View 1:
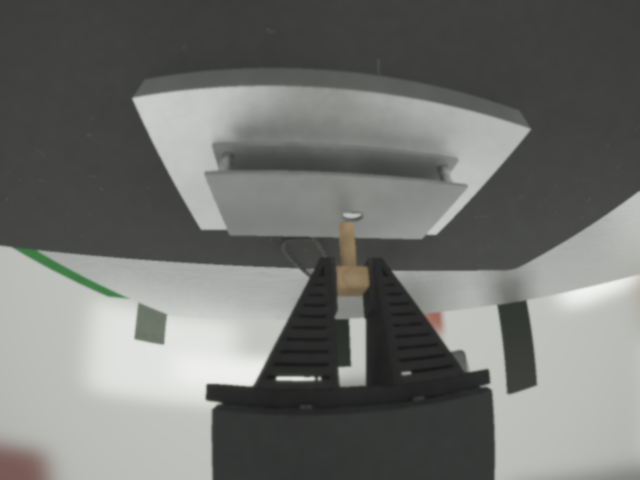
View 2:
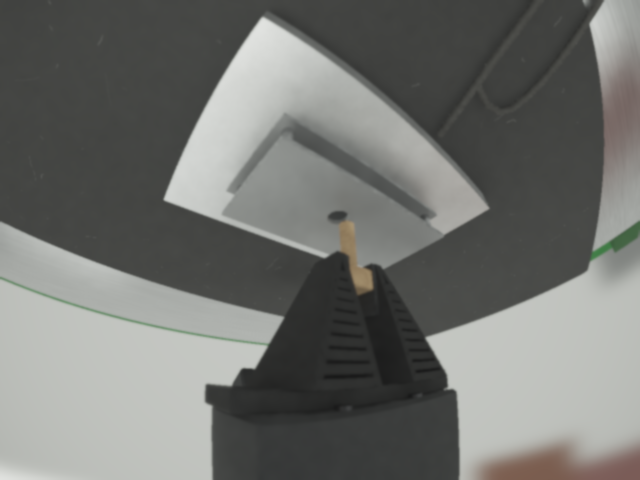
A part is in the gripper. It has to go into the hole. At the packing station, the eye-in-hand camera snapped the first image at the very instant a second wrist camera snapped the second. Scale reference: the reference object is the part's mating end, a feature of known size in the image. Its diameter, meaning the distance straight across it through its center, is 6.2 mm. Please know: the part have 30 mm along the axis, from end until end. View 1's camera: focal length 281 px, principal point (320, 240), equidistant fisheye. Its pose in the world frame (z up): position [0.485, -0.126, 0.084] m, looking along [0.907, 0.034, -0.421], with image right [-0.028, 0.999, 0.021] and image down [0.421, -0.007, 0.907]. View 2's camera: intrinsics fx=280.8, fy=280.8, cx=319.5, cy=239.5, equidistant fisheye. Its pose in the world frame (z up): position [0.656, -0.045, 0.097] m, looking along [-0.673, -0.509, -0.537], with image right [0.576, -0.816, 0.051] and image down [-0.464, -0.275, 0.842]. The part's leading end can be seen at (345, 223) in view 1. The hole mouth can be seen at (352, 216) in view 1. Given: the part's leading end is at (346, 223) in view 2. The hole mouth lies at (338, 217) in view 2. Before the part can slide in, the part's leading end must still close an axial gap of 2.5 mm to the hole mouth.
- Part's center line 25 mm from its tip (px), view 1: (349, 279)
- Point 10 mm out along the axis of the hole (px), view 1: (354, 238)
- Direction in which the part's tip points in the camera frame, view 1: [-0.02, -0.87, 0.48]
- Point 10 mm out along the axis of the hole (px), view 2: (340, 237)
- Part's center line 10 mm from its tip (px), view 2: (347, 244)
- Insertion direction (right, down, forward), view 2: [-0.05, -0.84, 0.54]
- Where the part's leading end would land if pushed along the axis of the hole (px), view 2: (345, 218)
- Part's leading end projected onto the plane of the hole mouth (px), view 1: (345, 218)
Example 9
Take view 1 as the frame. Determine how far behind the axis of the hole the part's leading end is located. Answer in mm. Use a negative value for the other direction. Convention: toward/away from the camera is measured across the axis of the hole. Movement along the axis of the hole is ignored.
1.0
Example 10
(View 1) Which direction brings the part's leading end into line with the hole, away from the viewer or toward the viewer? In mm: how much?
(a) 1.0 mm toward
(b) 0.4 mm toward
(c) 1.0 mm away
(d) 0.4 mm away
a
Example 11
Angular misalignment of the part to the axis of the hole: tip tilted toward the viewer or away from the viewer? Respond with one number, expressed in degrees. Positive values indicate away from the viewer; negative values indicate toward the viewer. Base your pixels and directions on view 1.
4
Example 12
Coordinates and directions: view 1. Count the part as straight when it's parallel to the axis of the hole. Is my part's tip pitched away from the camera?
Yes.
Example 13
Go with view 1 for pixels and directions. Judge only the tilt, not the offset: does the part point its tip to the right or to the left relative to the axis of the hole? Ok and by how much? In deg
0°
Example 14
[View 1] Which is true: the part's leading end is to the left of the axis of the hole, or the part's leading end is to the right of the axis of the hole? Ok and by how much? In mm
Left, 3.2 mm
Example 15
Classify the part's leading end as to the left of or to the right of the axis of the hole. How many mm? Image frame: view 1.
Left, 3.2 mm
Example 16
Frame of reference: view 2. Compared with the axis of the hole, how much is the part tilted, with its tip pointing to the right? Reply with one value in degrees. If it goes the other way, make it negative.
2
